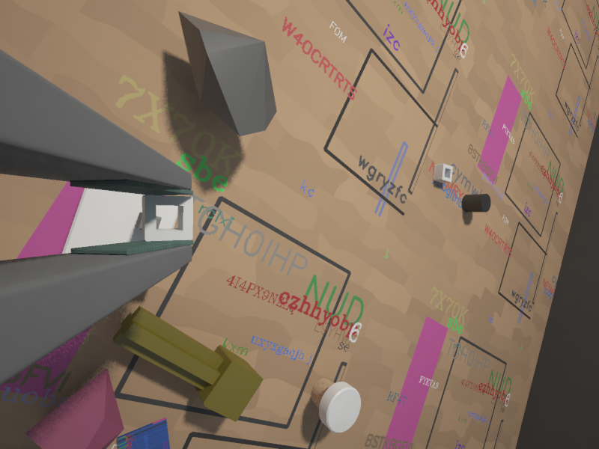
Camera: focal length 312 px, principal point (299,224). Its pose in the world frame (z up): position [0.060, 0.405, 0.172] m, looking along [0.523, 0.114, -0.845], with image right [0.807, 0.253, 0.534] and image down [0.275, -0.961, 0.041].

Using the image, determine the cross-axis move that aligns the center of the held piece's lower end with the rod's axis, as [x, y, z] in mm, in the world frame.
[-0.7, -3.7, 0.0]

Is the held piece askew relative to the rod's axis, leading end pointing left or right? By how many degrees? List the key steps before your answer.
Leading end at (165,216)
10 mm back along its center line: (170,218)
If it were straight, that would be at (170,217)
The difference has a component of 0.3 px left
At about 3.19 px/mm, that's 0.3 / 3.19 = 0.1 mm
Its rear end leans asin(0.1 / 10) = 1° that way, so its leading end points right
Answer: Right, 1°

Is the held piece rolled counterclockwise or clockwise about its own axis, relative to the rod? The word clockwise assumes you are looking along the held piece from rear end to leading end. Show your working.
Across its leading end, its midline runs from (165,237) to (165,195)
Matched to the rod, that would run from (158,236) to (171,196)
So it's rolled about 17° counterclockwise
Answer: Counterclockwise

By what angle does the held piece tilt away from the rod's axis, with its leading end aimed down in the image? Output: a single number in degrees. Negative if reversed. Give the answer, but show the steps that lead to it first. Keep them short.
Leading end at (165,216)
10 mm back along its center line: (170,218)
If it were straight, that would be at (170,217)
The difference has a component of 1.1 px down in the image
At about 2.99 px/mm, that's 1.1 / 2.99 = 0.4 mm
Its rear end leans asin(0.4 / 10) = 2° that way, so its leading end points up in the image
Answer: -2

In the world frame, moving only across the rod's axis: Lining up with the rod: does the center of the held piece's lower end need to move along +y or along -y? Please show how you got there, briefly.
Move right ≈ -1.8 mm, along [0.95, 0.30, 0.00]
Move down in the image ≈ 3.3 mm, along [0.30, -0.95, 0.00]
y: -1.8 × 0.3 + 3.3 × -0.95 = -3.7 mm
Answer: -y

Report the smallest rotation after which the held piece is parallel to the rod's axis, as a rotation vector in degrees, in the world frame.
[-2, 0, 0]

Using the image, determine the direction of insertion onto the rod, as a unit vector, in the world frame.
[0.00, 0.00, -1.00]

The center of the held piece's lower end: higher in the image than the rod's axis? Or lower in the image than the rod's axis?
Higher

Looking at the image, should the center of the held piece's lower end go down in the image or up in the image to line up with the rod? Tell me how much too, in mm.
Down, 3.3 mm

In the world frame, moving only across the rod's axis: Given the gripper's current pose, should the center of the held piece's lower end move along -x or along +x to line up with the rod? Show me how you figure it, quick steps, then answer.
Move right ≈ -1.8 mm, along [0.95, 0.30, 0.00]
Move down in the image ≈ 3.3 mm, along [0.30, -0.95, 0.00]
x: -1.8 × 0.95 + 3.3 × 0.3 = -0.7 mm
Answer: -x
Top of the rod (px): (150,223)
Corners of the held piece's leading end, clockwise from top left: (141,194), (187,196), (186,236), (142,238)
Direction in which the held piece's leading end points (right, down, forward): [-0.53, -0.08, 0.85]

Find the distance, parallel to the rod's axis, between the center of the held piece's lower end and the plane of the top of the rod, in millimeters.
Unclear when looking along the axis: about 23 to 39 mm. A side view would help.
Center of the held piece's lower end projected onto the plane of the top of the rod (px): (154,215)
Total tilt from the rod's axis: 2°
